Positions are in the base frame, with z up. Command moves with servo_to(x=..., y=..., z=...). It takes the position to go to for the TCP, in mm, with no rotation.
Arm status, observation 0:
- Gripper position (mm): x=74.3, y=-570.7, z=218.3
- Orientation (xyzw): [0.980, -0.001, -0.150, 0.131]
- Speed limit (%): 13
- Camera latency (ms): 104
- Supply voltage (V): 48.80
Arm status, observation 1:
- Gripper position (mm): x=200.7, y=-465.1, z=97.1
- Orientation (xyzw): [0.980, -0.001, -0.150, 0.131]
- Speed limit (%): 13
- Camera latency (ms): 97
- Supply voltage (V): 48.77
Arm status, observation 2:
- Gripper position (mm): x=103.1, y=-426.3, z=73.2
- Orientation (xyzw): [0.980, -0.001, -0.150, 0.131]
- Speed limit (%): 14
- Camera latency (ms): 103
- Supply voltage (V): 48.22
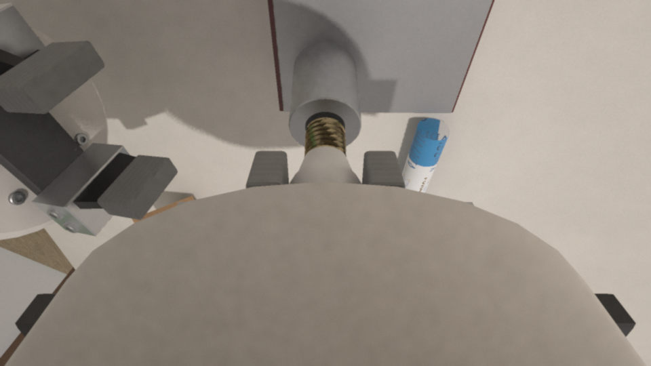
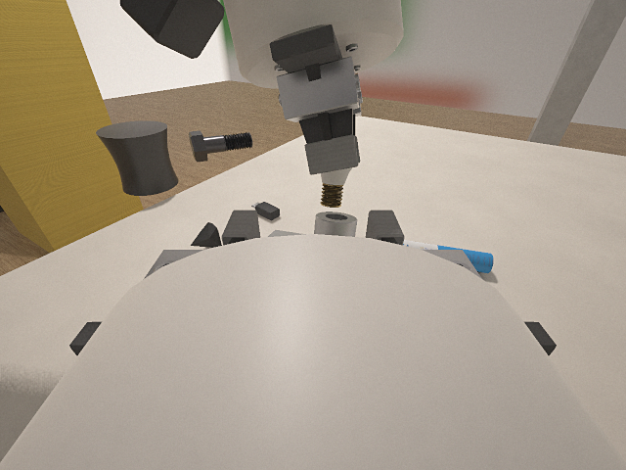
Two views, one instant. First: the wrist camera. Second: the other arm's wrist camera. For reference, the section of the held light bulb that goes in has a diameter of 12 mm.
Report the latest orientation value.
[0.980, -0.001, -0.150, 0.131]
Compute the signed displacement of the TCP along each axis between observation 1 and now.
x=-97.6, y=38.8, z=-23.9
